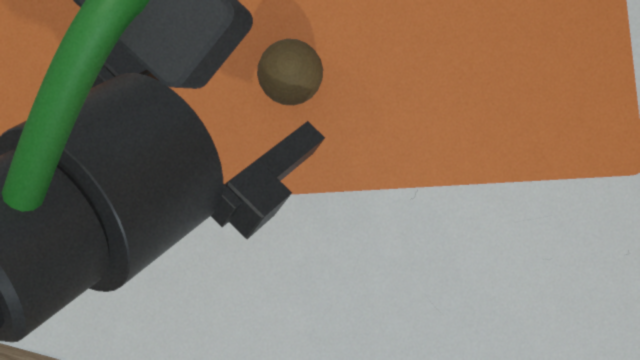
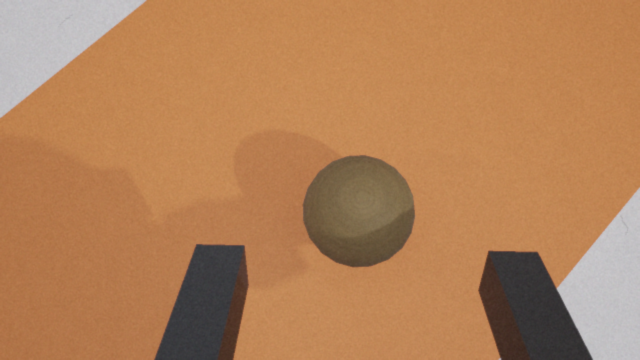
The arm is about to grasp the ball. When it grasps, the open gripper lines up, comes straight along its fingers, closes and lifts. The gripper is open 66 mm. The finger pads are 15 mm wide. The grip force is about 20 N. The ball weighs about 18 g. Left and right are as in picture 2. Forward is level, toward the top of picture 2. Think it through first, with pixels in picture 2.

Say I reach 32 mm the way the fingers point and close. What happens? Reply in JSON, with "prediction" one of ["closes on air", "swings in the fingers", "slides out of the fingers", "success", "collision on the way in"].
Open fingertips: (261, 198) and (458, 202)
Their height above the table: 27 mm
Way in: clear.
The fingers overlap it by 16 mm from their tips.
Width at the pads: 37 mm
Once gripped, the pads press on it about 15° from head-on.
Weight: about 18 g
Center of mass: (358, 211)
The pads can hold that.
Answer: {"prediction": "success"}
